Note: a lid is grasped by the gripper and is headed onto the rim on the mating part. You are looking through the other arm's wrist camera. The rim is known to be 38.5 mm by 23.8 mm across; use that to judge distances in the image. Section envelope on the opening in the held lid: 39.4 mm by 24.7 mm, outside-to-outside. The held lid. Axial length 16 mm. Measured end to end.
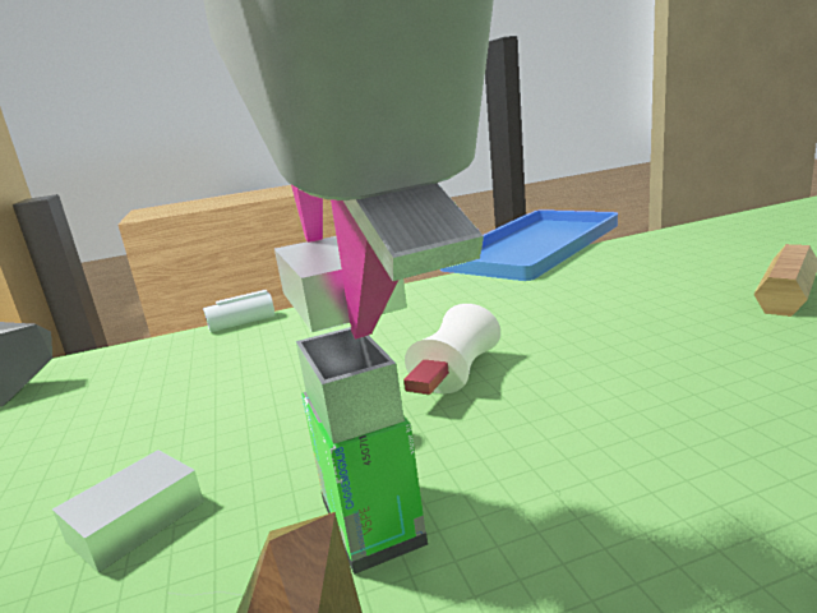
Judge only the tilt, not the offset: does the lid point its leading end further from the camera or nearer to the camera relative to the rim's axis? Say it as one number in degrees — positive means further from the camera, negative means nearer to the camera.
0

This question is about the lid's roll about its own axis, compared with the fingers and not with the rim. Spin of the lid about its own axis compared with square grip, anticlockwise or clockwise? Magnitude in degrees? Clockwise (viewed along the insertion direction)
0°

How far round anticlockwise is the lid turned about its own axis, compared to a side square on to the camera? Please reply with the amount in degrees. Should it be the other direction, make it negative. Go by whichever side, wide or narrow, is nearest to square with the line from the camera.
13

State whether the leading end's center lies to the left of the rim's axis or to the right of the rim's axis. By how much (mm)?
2.2 mm right

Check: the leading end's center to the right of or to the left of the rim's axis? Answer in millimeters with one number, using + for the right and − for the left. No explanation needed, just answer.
2.2

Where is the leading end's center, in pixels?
[340, 300]

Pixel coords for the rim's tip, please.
[342, 351]

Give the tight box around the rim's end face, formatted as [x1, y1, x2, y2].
[295, 324, 396, 384]

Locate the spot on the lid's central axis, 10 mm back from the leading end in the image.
[335, 270]

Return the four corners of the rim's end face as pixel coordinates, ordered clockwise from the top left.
[295, 340], [358, 324], [396, 363], [321, 384]

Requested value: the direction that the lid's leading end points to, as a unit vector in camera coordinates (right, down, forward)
[0.12, 0.94, 0.33]

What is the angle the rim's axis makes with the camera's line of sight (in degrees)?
66

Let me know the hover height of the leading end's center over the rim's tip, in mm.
17.6

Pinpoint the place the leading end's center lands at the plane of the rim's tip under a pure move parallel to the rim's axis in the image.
[348, 350]

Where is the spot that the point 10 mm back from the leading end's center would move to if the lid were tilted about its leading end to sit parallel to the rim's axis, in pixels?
[335, 270]
